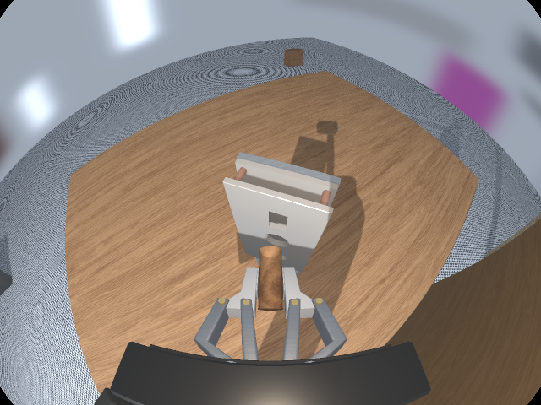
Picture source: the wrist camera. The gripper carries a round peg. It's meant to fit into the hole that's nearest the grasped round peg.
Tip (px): (270, 250)
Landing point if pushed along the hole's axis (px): (275, 237)

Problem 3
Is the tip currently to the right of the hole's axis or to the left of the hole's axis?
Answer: Left
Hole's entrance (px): (276, 240)

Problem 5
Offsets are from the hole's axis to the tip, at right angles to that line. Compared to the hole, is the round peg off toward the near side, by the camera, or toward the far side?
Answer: Toward the near side, 4.5 mm.
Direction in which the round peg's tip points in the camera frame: [0.00, -0.82, 0.58]
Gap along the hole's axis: 11.4 mm

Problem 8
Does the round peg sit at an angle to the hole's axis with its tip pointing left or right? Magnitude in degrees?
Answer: Left, 19°
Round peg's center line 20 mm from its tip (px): (270, 275)
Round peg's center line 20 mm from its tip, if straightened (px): (261, 273)
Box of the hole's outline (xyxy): [266, 235, 286, 245]
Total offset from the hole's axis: 4.9 mm
